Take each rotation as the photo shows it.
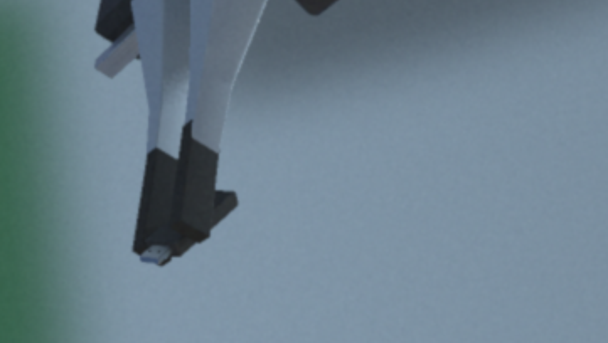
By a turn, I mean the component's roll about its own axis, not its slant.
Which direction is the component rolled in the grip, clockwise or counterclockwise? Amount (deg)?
Clockwise, 28°
